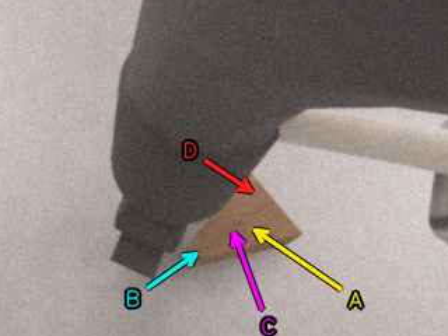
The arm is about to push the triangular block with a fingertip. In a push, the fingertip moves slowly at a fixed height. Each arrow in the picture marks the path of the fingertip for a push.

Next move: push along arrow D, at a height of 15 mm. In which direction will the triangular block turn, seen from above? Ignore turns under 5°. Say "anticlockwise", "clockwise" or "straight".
clockwise
